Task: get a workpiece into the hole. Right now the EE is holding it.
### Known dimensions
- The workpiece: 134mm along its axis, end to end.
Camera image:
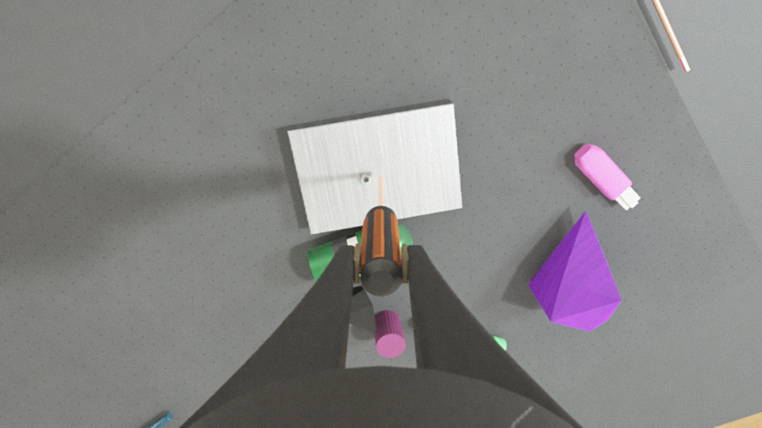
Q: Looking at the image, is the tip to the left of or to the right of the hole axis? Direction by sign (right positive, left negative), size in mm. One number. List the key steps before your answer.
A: Tip at [381, 177], hole at [366, 179]
Gap along the axis ≈ 5.7 mm
Pushed straight in, it lands at [380, 173]
Its miss has a component of 15.0 px right
Scale that way ≈ 1.66 px/mm
Offset = 15.0 / 1.66 = 9.0 mm
So: +9.0
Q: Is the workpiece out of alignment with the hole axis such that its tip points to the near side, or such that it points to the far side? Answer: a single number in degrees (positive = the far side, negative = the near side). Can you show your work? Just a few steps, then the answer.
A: If it were straight, the workpiece would be seen about 21° from end-on
It's seen about 16° from end-on
Its back end leans 21 - 16 = 5° to the near side, so its tip points to the far side
So: +5
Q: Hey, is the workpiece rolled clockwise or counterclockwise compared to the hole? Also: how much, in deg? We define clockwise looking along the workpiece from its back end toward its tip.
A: Unclear from this view: somewhere between 34° clockwise and 11° counterclockwise. A closer look or another angle would help.
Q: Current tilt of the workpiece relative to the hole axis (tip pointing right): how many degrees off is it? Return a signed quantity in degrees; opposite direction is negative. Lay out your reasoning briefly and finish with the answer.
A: Tip at [381, 177]
50 mm back along its center line: [381, 204]
If it were straight, that would be at [391, 210]
The difference has a component of 8.2 px left
At about 1.99 px/mm, that's 8.2 / 1.99 = 4.1 mm
Its back end leans asin(4.1 / 50) = 5° that way, so its tip points right
So: +5
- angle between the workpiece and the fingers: 0°
